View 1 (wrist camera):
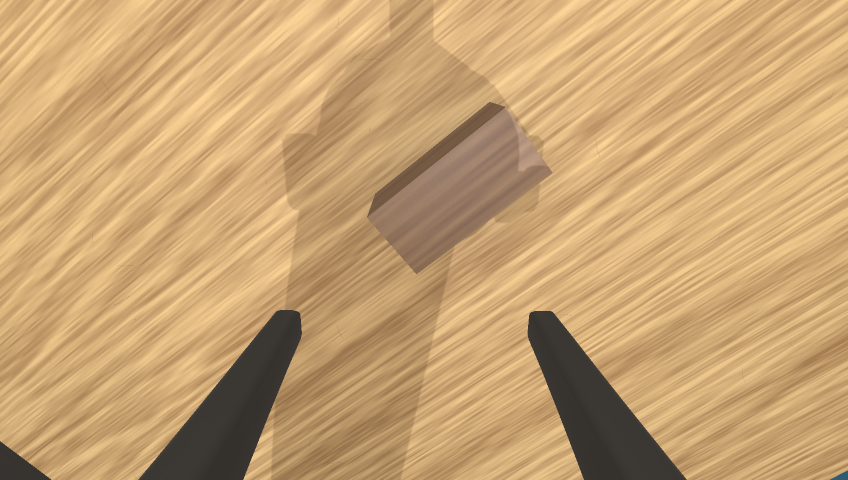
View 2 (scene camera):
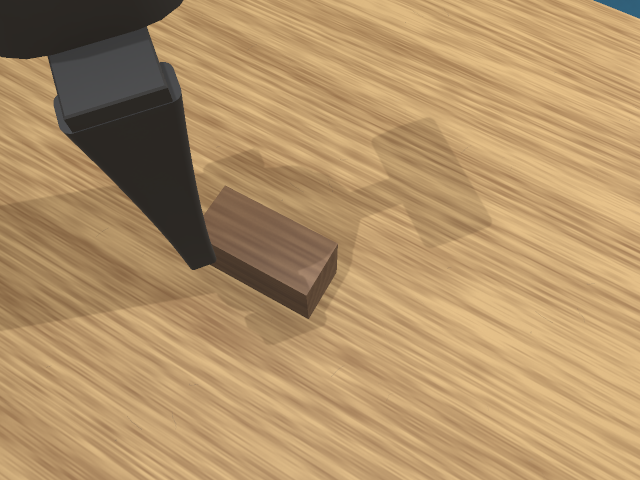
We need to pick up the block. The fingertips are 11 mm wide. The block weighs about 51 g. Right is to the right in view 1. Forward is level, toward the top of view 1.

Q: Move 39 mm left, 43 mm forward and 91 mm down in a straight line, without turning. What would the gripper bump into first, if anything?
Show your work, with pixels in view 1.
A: Path of the gripper's tip: (415, 324) to (329, 144)
Height above the table: 89 mm to -2 mm
After 59 mm, a finger hits the block at (463, 201).
Answer: The block
